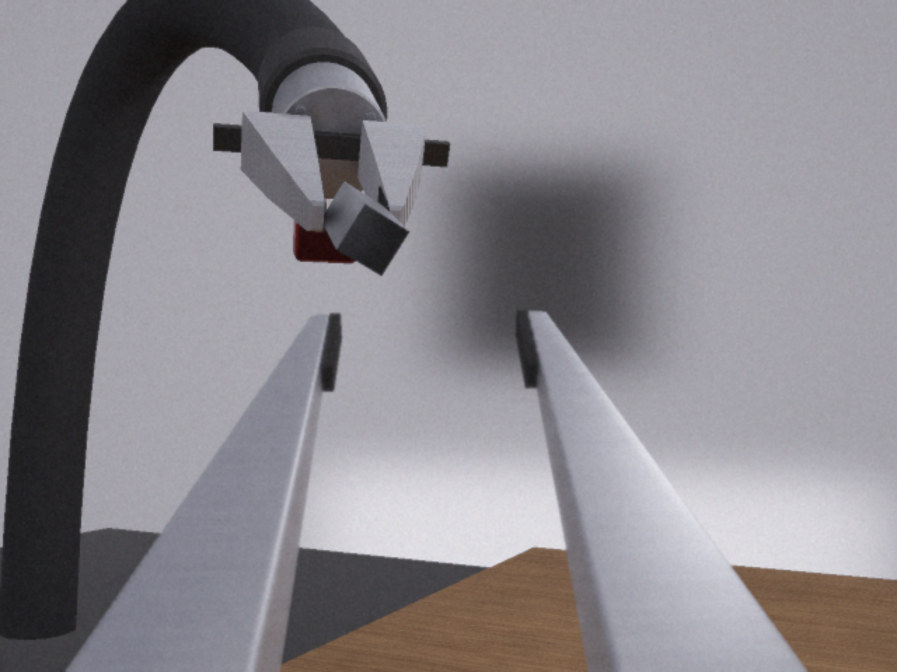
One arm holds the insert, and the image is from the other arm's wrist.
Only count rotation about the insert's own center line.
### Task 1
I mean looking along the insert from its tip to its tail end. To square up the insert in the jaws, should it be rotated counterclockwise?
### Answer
yes
